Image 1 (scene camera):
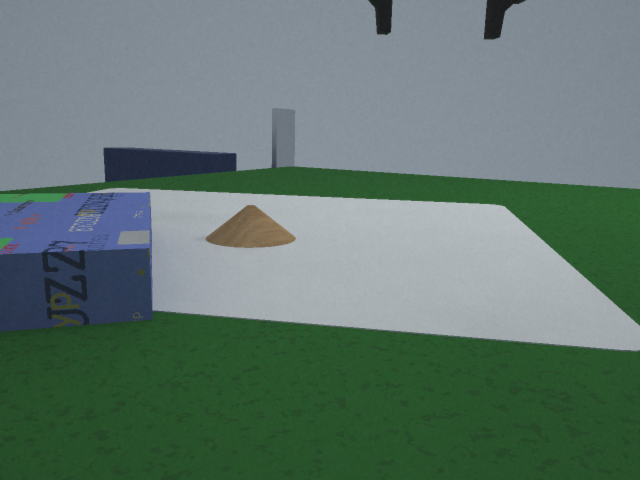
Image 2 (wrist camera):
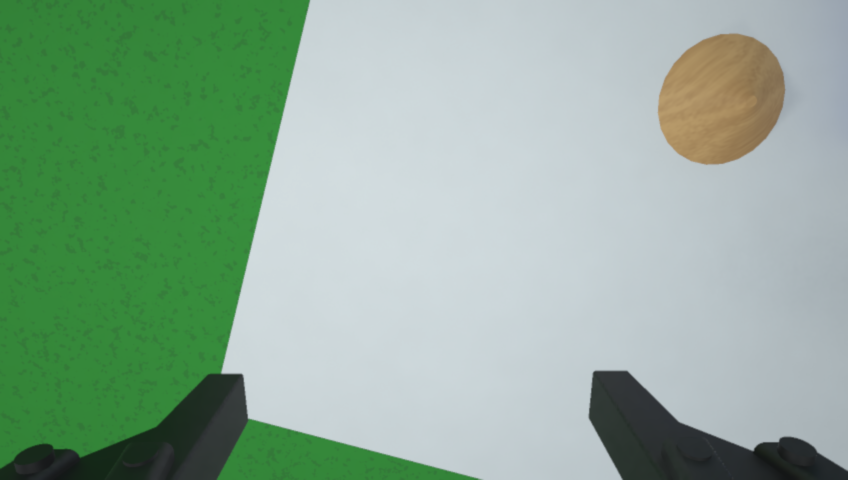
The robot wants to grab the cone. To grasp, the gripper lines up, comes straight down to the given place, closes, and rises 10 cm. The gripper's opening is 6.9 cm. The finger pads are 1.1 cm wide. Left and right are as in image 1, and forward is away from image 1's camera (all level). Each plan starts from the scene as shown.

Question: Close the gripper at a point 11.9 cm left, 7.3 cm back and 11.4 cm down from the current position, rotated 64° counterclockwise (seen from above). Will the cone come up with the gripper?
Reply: No.

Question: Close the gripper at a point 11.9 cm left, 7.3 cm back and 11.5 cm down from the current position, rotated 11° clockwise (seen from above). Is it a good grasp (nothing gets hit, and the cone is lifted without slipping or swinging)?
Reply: No.
